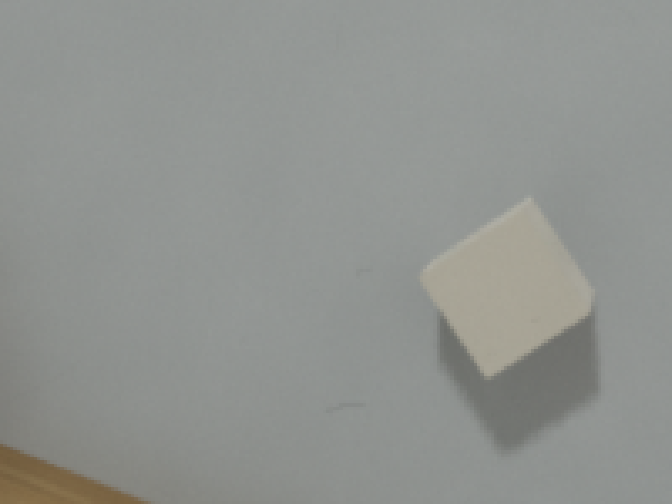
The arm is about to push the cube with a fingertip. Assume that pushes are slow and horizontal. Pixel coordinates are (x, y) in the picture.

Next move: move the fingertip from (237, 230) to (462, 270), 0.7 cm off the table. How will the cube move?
It slides along with almost no turn.
